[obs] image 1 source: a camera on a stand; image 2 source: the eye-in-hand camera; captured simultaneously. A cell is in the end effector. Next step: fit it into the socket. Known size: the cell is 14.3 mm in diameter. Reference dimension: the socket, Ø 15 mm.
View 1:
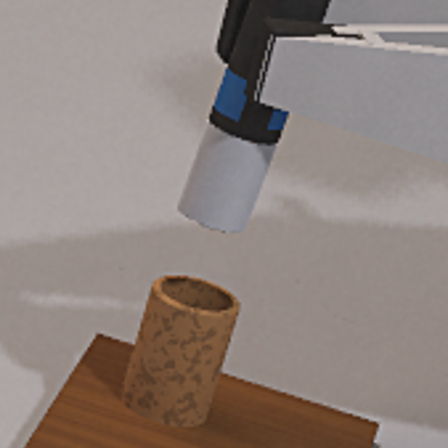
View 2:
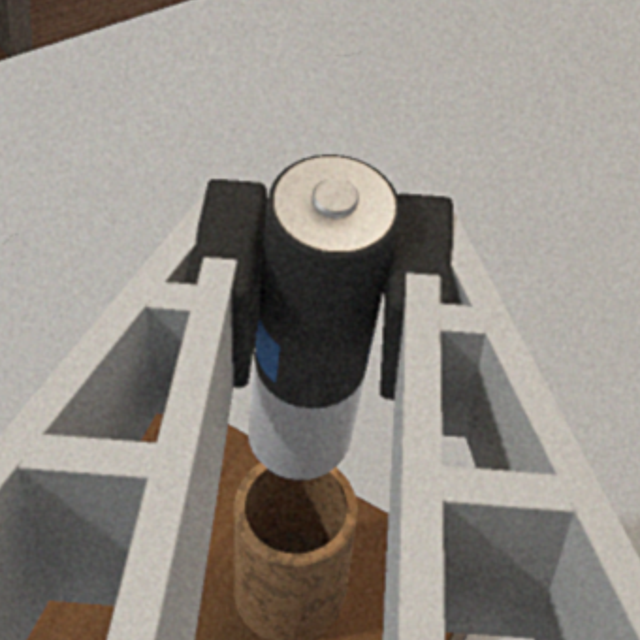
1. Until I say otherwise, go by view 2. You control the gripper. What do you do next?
Swing the cell's rear end 2 deg left and 5 deg to the far side, pivoting on its tip. Shift the cell 1.7 mm to the near side. Then push it straight in.
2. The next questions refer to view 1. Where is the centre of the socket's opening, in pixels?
(196, 294)
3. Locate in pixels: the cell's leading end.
(211, 218)
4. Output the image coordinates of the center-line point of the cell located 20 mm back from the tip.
(245, 125)
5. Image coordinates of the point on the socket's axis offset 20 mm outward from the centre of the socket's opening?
(223, 203)
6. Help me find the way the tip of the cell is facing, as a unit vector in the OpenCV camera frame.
[-0.25, 0.87, 0.41]
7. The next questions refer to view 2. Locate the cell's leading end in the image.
(300, 432)
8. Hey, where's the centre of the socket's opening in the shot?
(296, 505)
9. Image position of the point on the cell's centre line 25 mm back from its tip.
(315, 331)
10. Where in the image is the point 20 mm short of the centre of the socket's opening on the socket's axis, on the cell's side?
(301, 428)
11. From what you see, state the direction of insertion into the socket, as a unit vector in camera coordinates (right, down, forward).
[-0.07, 0.74, 0.67]
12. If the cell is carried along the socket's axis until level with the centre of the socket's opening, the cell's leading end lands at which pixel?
(295, 495)
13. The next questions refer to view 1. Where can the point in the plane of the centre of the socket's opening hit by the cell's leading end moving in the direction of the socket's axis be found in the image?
(188, 293)
